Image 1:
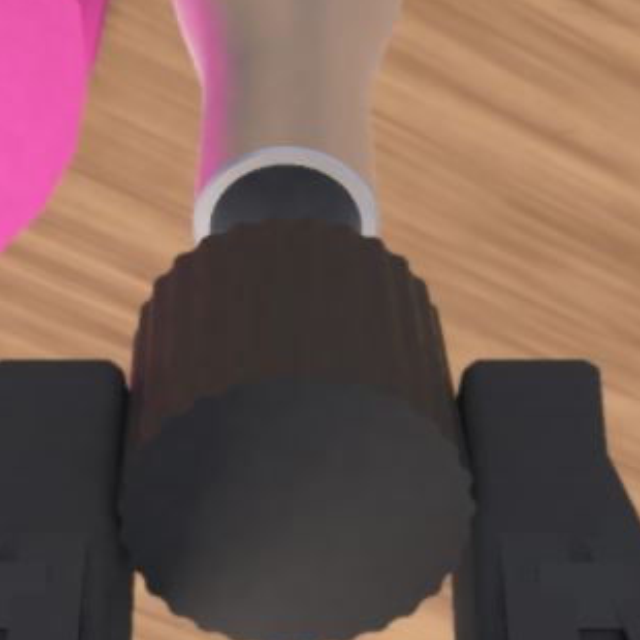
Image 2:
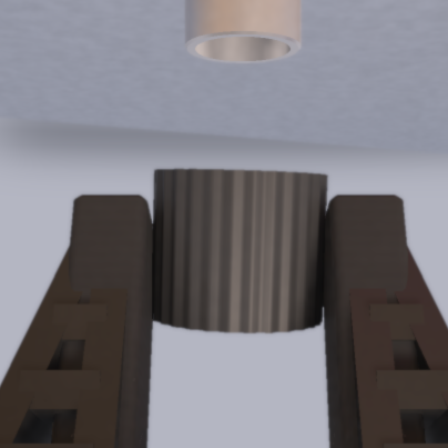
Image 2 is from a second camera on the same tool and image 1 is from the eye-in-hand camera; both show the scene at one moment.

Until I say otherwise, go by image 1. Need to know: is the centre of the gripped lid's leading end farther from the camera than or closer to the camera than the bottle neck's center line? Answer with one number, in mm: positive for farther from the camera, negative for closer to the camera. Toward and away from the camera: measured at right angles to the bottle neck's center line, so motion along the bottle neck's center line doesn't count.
0.0

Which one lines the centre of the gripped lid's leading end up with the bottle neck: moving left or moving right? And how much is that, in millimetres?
left, 0.2 mm

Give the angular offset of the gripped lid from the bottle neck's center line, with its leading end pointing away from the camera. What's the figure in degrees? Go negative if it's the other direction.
+4.2

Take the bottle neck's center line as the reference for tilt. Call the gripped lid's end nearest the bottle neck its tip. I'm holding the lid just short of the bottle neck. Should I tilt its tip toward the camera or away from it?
Toward the camera.

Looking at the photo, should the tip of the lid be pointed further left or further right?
It should be pointed further right.

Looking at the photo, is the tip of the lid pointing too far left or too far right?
It's pointing too far left.

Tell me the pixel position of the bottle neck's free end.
(286, 231)

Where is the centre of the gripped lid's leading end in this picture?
(288, 352)

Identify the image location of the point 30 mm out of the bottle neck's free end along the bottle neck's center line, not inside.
(283, 591)

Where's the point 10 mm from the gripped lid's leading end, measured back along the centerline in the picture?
(294, 464)

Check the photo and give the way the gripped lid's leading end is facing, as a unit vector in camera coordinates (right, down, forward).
[-0.03, -0.62, 0.78]

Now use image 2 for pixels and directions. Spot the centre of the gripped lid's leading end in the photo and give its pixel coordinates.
(240, 172)

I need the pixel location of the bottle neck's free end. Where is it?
(242, 49)

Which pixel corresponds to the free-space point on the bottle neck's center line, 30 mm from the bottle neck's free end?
(242, 355)

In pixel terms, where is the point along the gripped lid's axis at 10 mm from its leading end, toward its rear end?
(237, 274)

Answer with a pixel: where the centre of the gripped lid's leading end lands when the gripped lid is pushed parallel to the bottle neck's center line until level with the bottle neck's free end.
(240, 49)

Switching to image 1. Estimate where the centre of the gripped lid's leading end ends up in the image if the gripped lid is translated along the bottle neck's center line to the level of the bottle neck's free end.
(289, 231)
